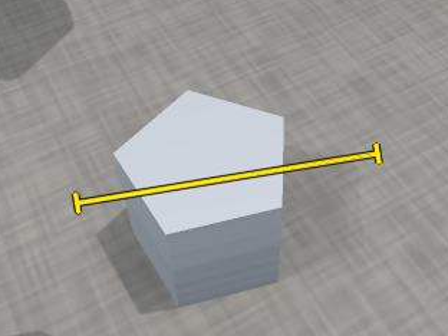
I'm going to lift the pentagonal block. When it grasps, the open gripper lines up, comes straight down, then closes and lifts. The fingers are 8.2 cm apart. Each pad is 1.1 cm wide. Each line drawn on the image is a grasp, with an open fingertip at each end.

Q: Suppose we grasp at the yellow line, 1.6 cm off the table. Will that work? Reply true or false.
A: true
